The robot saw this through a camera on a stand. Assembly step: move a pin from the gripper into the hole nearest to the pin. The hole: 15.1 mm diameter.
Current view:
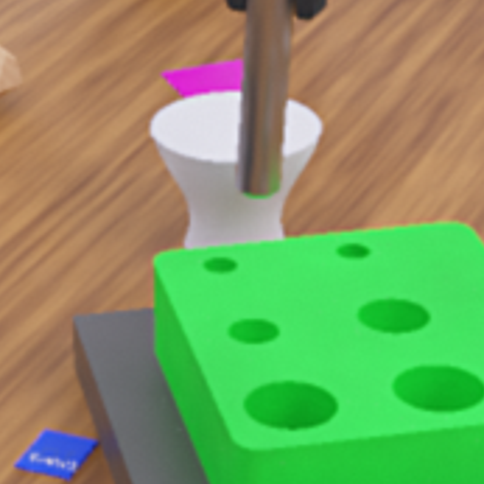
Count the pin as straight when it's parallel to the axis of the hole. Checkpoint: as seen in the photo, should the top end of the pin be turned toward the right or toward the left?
left
